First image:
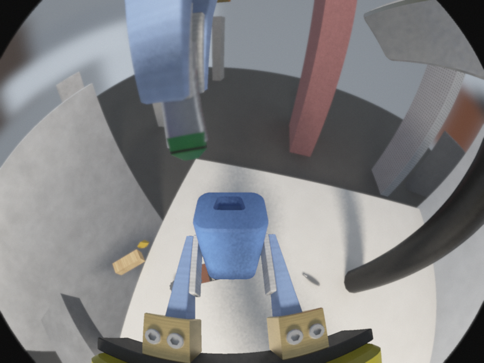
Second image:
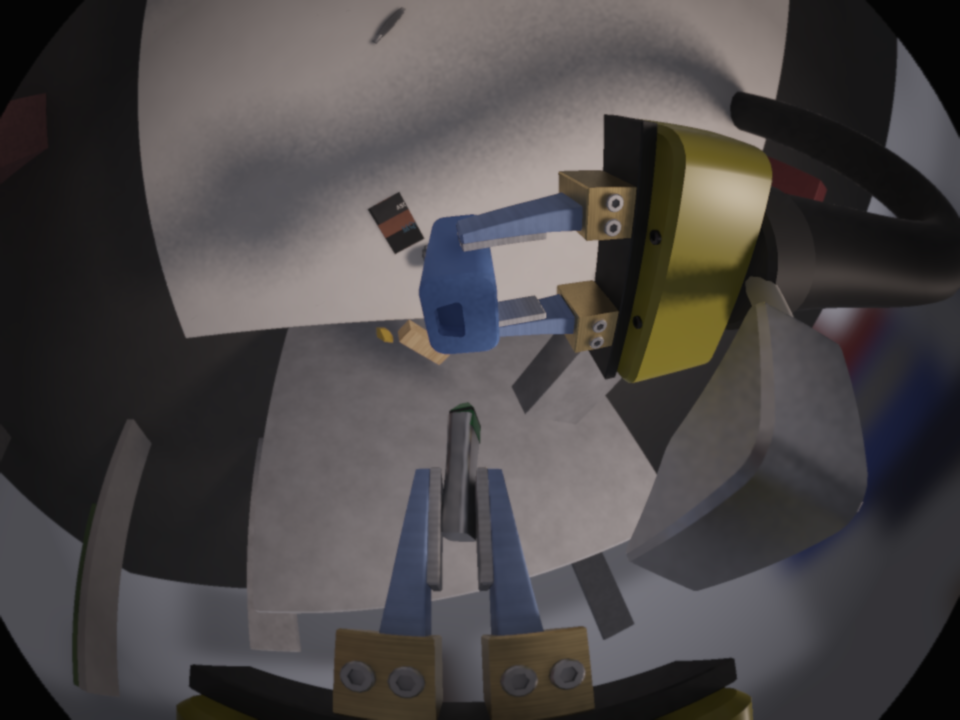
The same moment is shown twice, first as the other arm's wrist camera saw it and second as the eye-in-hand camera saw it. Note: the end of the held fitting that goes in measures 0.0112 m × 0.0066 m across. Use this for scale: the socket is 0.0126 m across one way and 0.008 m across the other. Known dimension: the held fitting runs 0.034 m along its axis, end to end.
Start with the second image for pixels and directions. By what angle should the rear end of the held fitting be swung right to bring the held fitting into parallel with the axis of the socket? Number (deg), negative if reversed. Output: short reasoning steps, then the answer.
Tip at (465, 406)
30 mm back along its center line: (458, 519)
If it were straight, that would be at (468, 515)
The difference has a component of 9.2 px left
At about 4.59 px/mm, that's 9.2 / 4.59 = 2.0 mm
Its rear end leans asin(2.0 / 30) = 4° that way, so its tip points right
Final answer: 4
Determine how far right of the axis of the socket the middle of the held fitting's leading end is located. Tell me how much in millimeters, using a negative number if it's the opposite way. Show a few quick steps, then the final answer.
Tip at (465, 406), socket at (450, 321)
Gap along the axis ≈ 22.2 mm
Pushed straight in, it lands at (464, 350)
Its miss has a component of 15.0 px right
Scale that way ≈ 3.35 px/mm
Offset = 15.0 / 3.35 = 4.5 mm
Final answer: 4.5
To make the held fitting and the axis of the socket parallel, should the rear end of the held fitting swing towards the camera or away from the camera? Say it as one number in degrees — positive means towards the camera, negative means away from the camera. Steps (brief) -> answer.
If it were straight, the held fitting would be seen about 52° from end-on
It's seen about 59° from end-on
Its rear end leans 59 - 52 = 7° away from the camera, so its tip points towards the camera
Final answer: 7
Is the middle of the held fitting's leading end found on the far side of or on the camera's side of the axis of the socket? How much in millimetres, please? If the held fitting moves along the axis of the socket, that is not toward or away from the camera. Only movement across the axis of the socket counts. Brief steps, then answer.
The second image: tip at (465, 406), socket at (450, 321)
The first image: tip at (191, 157), socket at (229, 202)
Let g be the gap along the axis, d the offset away from the second image's camera, and s the offset to the right in the second image
s ≈ 4.5 mm
In the second image it looks 22.2 mm out along the axis: 0.61 g + 0.8 d - 0.03 s = 22.2
In the first image it looks -11.7 mm across the axis (right is positive): -0.99 d - 0.16 s = -11.7
Solving: g = 22.1 mm, d = 11.1 mm
Final answer: far side, 11.1 mm
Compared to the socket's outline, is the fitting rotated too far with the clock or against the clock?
against
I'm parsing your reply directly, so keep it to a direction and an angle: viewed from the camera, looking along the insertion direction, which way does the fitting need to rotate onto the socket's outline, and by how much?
clockwise 6°
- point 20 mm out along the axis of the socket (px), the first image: (228, 159)
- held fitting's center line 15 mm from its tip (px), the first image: (182, 111)
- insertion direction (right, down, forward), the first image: [-0.03, 0.79, 0.61]
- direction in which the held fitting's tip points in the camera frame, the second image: [0.04, -0.78, 0.62]
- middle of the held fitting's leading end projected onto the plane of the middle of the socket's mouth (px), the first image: (199, 207)
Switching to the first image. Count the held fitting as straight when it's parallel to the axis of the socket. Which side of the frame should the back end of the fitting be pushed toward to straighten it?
Right
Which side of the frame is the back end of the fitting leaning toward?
Left
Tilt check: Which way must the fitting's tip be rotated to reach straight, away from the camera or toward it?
The tip must be rotated 6° away from the camera.
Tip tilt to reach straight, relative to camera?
6° away from the camera.
